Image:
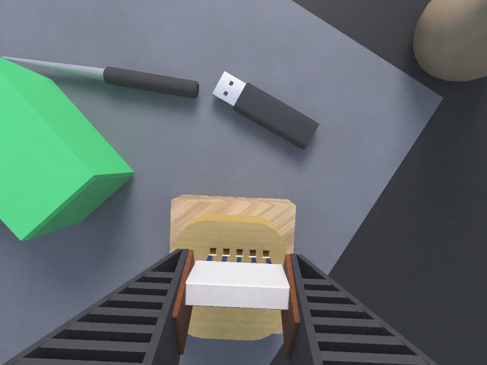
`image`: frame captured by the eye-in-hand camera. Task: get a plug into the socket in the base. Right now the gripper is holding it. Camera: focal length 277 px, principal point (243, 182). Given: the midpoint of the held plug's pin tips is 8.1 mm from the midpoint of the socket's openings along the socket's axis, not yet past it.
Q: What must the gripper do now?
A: It's lined up and straight, so guide it straight in.
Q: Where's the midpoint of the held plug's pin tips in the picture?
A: (239, 259)
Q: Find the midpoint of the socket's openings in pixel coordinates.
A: (239, 252)
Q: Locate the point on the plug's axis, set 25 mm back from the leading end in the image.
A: (237, 291)
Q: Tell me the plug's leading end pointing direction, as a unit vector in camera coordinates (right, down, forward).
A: [0.00, -0.07, 1.00]
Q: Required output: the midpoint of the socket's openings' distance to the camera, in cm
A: 10.9 cm
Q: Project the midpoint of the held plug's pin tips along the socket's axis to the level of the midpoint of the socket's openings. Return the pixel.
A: (239, 251)
